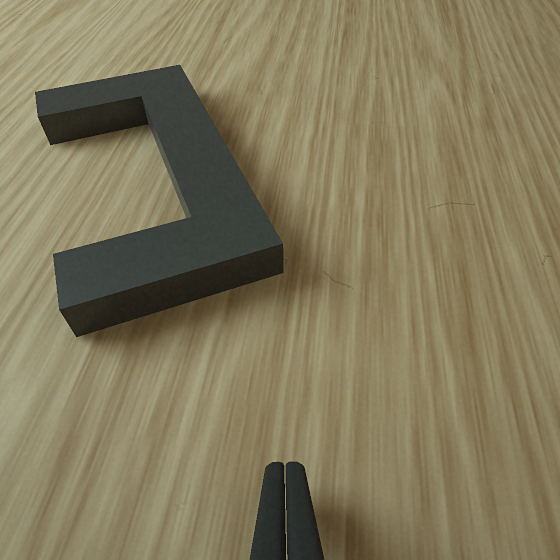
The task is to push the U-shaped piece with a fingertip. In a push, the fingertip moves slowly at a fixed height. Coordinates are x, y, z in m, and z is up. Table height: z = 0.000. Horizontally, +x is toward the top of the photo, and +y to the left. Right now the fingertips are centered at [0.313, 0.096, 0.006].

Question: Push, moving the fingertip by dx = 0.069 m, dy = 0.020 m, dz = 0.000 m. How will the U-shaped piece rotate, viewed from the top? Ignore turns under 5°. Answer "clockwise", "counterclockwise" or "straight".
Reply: straight

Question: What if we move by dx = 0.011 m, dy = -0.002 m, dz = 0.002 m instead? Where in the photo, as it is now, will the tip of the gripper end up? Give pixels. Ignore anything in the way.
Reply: [292, 423]
